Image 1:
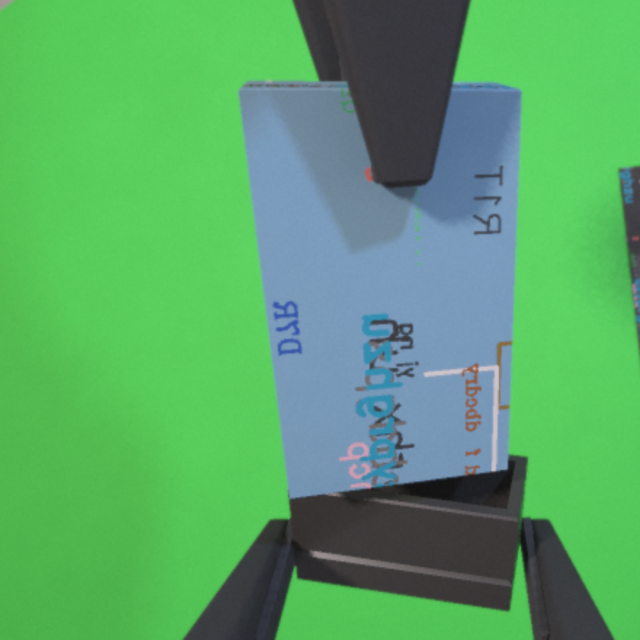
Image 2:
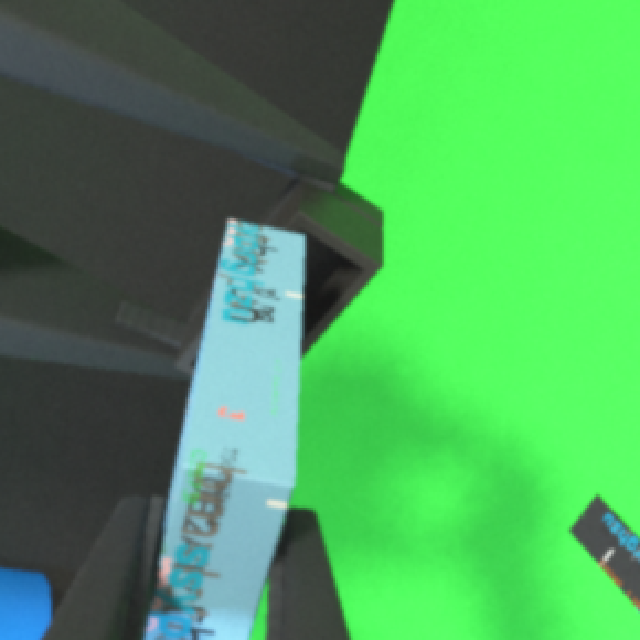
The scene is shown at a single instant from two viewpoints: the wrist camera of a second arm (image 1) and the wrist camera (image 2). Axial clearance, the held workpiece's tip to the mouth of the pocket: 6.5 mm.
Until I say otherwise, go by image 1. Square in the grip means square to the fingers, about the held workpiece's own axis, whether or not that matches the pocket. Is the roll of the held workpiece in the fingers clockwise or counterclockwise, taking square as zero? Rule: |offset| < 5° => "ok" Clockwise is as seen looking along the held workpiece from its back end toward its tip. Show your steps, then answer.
Across its tip, its midline runs from (290, 475) to (497, 449)
Square in the fingers, that would run from (291, 484) to (493, 442)
So it's rolled about 8° clockwise
Answer: Clockwise
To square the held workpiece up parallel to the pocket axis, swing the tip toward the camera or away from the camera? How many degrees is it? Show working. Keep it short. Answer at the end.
If it were straight, the held workpiece would be seen about 52° from end-on
It's seen about 55° from end-on
Its back end leans 55 - 52 = 3° away from the camera, so its tip points toward the camera
Answer: Away, 3°
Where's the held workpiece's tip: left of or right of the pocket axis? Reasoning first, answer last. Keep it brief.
Tip at (398, 462), pocket at (413, 470)
Gap along the axis ≈ 6.5 mm
Pushed straight in, it lands at (398, 491)
Its miss has a component of 15.6 px left
Scale that way ≈ 5.51 px/mm
Offset = 15.6 / 5.51 = 2.8 mm
Answer: Left
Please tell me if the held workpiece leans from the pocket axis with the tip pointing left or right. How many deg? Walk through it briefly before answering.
Tip at (398, 462)
30 mm back along its center line: (391, 302)
If it were straight, that would be at (396, 306)
The difference has a component of 5.5 px left
At about 6.52 px/mm, that's 5.5 / 6.52 = 0.8 mm
Its back end leans asin(0.8 / 30) = 2° that way, so its tip points right
Answer: Right, 2°
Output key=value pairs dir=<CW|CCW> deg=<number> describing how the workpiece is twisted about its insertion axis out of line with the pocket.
dir=CCW deg=22
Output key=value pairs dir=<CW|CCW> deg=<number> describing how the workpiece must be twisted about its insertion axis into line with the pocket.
dir=CW deg=22
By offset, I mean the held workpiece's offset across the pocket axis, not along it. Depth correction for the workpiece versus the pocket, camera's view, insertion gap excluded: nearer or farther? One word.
farther
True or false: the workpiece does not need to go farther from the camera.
False
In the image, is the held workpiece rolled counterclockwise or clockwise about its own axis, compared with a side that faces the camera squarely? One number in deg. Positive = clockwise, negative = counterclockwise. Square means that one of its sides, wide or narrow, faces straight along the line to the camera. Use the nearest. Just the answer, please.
-6
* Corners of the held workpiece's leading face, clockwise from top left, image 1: (291, 454), (489, 430), (507, 470), (289, 499)
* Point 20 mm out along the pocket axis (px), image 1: (414, 378)
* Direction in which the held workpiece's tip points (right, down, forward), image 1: [-0.02, 0.91, 0.41]
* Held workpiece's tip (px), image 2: (245, 315)
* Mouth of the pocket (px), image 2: (274, 318)
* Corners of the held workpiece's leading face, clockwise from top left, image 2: (229, 218), (304, 234), (260, 403), (190, 390)
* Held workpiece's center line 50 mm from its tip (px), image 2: (218, 518)
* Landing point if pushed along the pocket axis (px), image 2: (250, 296)
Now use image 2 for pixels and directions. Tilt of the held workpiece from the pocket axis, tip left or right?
Left
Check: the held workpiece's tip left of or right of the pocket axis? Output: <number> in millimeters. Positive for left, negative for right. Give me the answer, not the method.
5.2
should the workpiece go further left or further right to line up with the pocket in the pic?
further right
